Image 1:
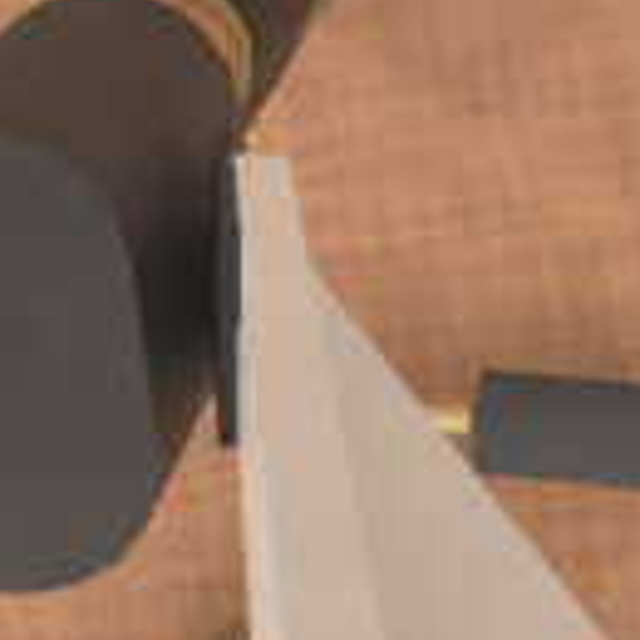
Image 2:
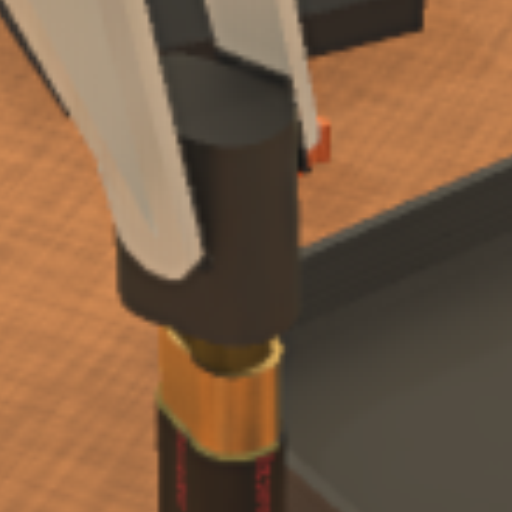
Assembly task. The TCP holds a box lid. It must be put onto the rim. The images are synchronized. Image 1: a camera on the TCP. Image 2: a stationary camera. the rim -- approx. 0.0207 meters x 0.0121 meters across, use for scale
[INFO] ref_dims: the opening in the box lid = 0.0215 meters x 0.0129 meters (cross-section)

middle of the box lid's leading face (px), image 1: (119, 186)
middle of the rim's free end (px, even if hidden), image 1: (91, 169)
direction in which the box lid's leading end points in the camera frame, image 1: [0.20, -0.30, 0.93]
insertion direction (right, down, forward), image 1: [0.19, -0.27, 0.94]
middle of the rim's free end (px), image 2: (219, 332)
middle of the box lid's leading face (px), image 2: (209, 300)
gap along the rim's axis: 8.3 mm
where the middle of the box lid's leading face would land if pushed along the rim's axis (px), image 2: (210, 348)
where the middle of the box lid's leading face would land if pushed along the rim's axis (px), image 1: (144, 152)

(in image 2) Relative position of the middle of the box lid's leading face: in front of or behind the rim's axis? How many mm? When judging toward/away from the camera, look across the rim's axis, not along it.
3.6 mm in front

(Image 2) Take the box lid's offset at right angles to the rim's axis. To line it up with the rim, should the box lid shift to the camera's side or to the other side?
the other side

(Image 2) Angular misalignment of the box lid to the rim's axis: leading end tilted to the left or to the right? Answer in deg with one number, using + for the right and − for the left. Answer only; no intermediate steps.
1

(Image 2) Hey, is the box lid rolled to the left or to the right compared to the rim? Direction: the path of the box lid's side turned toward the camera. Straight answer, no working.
right

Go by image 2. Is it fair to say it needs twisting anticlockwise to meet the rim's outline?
No

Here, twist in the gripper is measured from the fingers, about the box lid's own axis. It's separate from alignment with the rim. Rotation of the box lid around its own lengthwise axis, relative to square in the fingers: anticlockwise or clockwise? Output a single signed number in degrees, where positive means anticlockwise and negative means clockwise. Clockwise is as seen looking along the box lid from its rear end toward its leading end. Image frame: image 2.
8

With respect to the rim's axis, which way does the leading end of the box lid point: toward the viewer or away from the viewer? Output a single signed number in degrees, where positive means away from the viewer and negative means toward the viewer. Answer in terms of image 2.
-2

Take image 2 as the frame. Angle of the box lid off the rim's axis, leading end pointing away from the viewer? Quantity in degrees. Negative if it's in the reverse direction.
-2

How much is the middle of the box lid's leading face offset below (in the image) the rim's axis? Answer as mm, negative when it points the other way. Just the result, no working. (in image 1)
-1.3
